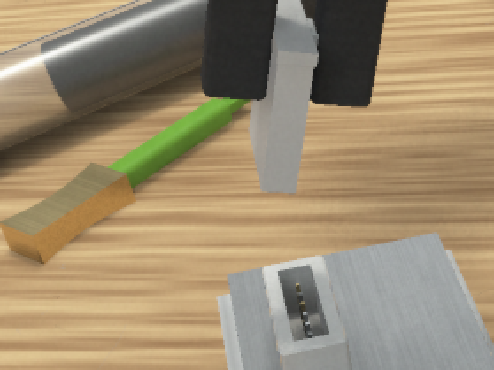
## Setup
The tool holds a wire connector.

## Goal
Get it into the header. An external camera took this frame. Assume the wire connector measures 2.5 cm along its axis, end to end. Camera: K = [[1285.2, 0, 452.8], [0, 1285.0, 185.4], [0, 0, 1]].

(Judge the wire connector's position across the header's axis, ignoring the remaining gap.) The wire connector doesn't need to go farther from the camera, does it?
No, it doesn't.

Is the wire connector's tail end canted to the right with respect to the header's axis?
Yes
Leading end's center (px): [271, 162]
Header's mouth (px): [302, 301]
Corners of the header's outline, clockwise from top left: [277, 270], [310, 264], [329, 333], [293, 341]
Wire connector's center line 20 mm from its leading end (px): [286, 50]
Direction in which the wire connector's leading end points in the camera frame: [-0.18, 0.87, 0.46]
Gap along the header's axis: 26.3 mm
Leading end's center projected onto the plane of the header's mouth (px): [293, 291]
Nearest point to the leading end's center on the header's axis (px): [280, 170]
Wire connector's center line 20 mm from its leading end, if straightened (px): [252, 51]
